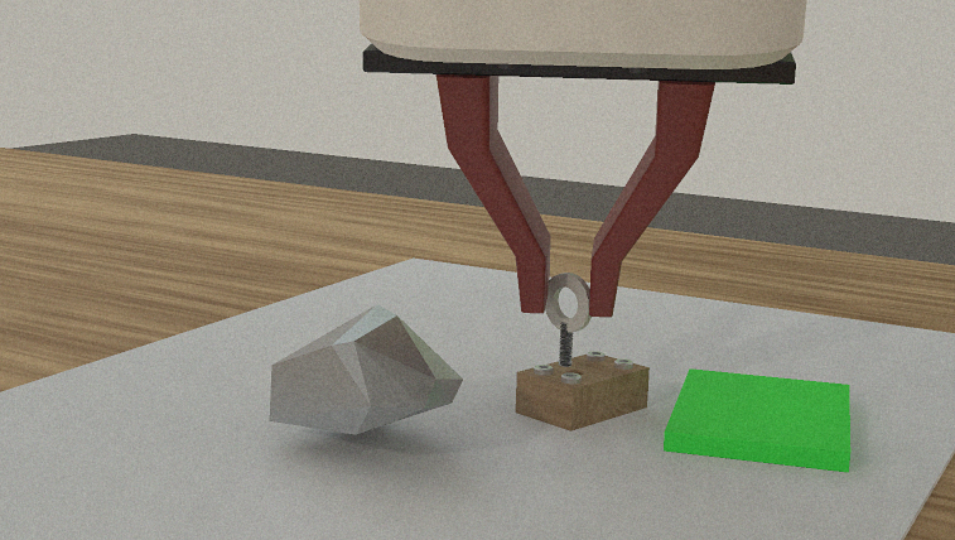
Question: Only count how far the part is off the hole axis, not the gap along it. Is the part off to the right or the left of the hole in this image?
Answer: The left
